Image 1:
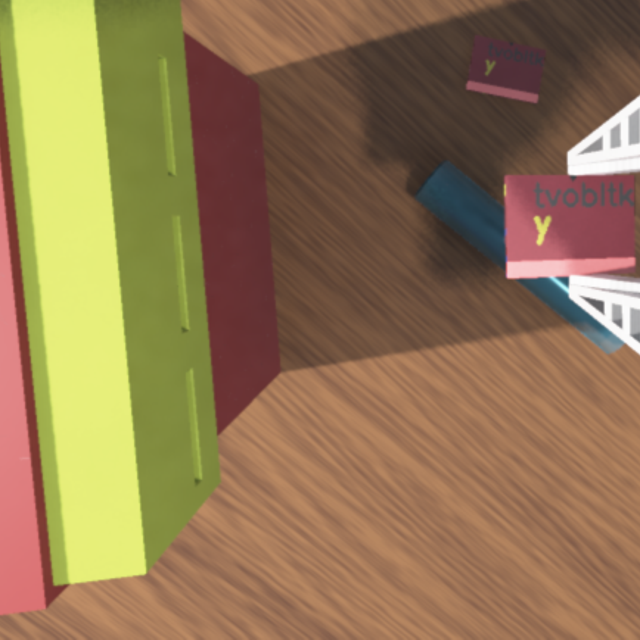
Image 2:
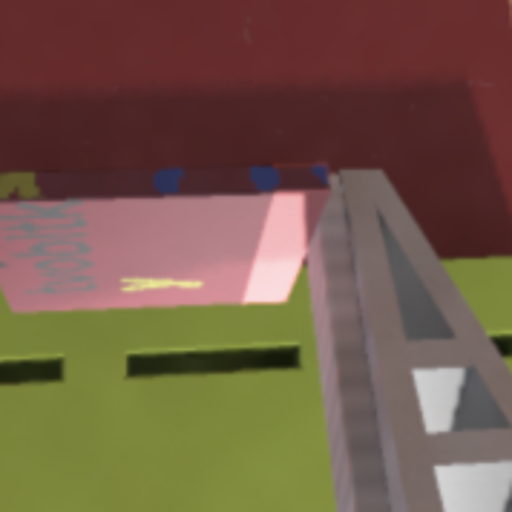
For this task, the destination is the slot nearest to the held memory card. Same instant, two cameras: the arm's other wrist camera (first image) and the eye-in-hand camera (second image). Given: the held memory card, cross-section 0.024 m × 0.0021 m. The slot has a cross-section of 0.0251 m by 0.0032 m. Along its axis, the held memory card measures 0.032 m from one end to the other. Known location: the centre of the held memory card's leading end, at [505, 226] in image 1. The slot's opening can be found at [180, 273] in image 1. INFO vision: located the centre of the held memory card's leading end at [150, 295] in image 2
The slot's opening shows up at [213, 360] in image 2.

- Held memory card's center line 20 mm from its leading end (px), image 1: [587, 225]
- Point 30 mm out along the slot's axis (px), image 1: [322, 264]
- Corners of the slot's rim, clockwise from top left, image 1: [172, 216], [178, 216], [188, 328], [182, 331]
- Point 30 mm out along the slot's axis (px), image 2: [215, 338]
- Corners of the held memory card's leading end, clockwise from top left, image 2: [13, 289], [283, 278], [284, 301], [13, 312]
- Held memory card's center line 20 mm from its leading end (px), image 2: [150, 232]
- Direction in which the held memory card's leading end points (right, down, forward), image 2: [-0.11, 0.44, 0.89]
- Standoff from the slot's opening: 72 mm
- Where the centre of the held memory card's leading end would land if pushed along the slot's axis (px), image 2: [171, 365]
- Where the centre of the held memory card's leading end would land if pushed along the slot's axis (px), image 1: [177, 245]
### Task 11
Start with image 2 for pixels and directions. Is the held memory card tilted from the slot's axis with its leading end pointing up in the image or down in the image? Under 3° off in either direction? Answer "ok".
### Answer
Down
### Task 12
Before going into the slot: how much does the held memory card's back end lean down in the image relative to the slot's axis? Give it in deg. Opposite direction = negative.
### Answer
-5.3
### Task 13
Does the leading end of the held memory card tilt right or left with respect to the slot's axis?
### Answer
Left
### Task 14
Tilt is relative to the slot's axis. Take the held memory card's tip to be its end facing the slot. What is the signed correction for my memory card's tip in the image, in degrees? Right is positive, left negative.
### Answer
1.9°
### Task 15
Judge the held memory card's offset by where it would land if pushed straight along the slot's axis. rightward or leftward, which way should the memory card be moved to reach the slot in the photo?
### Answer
rightward
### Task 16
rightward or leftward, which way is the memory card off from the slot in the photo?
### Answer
leftward
